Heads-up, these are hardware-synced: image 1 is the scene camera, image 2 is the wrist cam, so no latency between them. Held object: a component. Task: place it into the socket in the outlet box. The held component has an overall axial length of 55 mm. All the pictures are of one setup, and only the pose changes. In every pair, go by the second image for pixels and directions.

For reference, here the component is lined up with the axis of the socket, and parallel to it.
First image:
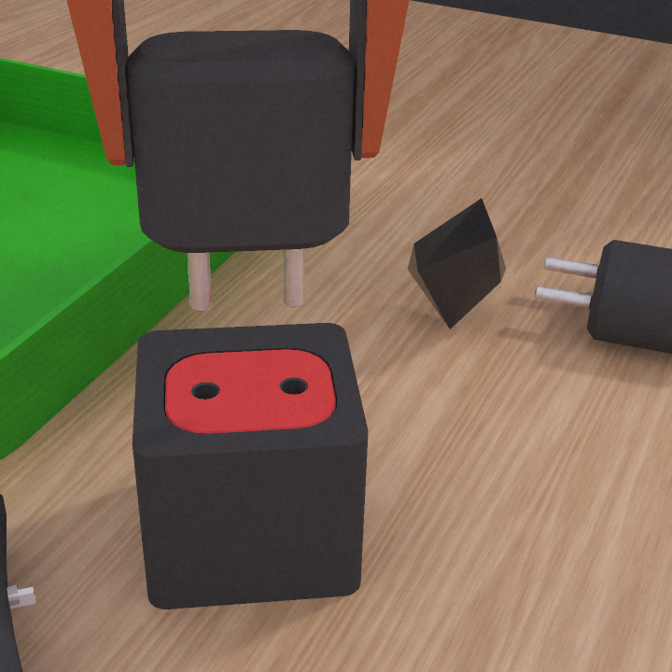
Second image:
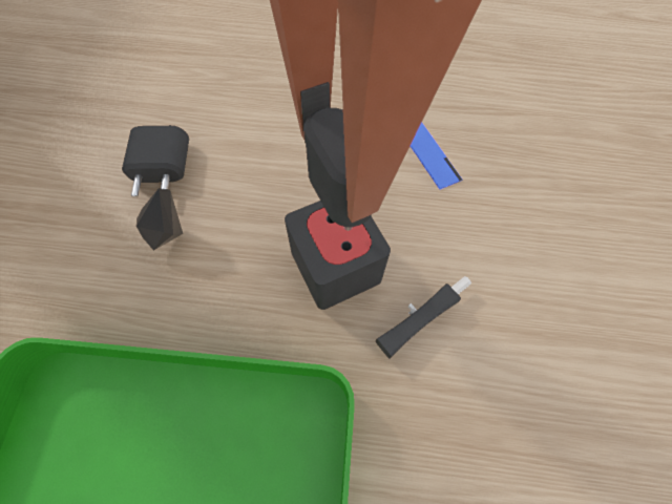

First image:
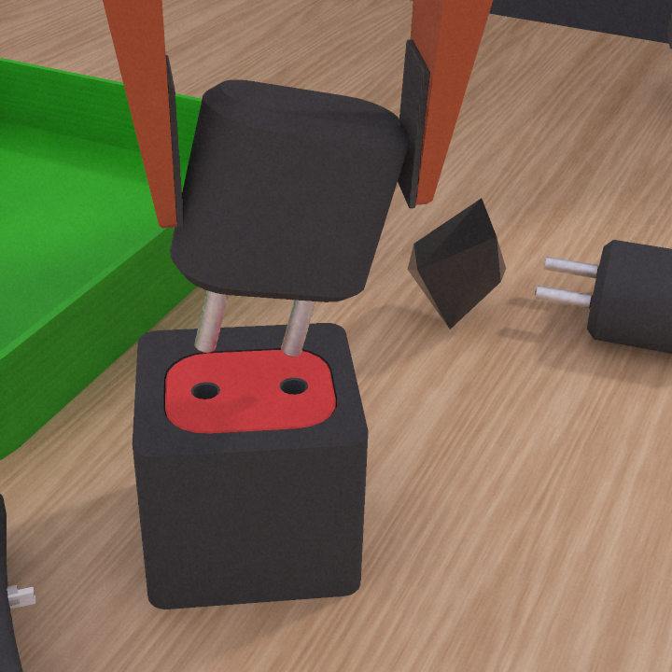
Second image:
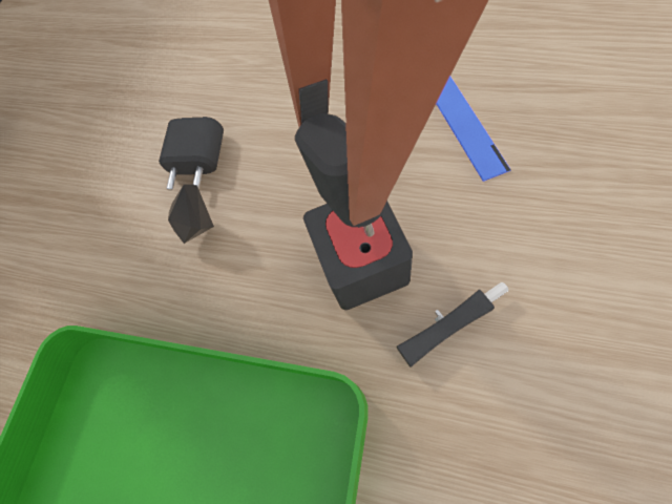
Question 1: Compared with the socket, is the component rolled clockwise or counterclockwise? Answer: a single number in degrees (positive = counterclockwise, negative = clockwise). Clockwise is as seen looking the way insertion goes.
11.8

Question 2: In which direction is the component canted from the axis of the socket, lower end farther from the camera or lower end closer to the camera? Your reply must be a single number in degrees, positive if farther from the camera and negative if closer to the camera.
-13.2

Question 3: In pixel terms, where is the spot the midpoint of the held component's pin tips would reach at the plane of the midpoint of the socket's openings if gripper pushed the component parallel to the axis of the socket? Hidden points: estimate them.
(361, 231)
